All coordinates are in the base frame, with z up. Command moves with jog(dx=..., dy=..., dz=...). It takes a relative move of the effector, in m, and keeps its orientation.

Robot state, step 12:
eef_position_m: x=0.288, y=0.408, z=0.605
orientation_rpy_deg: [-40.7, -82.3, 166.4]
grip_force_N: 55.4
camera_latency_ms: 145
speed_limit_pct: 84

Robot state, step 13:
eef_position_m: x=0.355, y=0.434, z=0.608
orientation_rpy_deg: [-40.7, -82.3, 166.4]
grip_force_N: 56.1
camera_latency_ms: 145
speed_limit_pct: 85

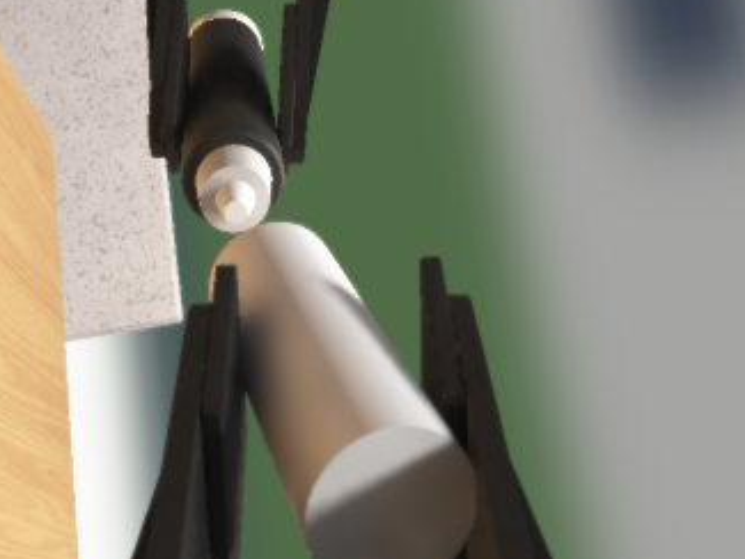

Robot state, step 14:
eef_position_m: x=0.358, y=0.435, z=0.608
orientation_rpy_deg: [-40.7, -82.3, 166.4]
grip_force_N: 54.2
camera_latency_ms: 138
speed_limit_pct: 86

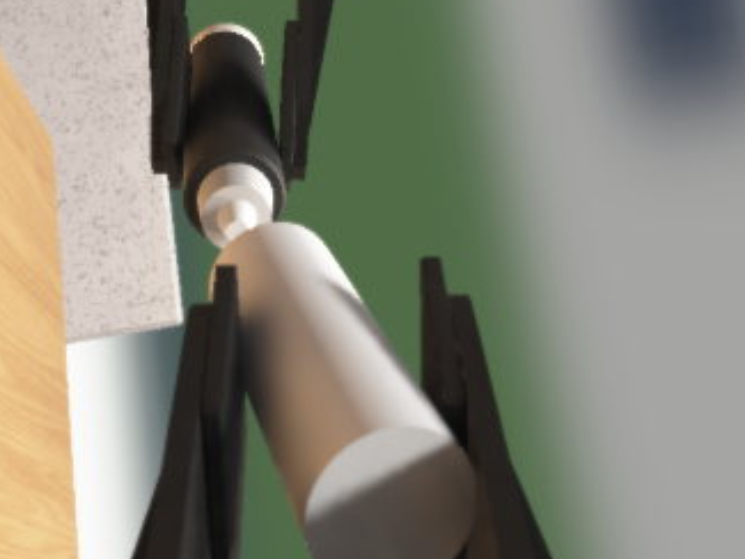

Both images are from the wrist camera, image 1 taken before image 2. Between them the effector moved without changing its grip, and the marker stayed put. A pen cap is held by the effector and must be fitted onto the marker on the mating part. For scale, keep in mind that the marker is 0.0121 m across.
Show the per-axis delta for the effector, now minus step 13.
x=0.003, y=0.001, z=0.000
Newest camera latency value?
138 ms
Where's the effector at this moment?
x=0.358, y=0.435, z=0.608
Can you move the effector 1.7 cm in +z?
jog(dx=0.000, dy=0.000, dz=0.017)
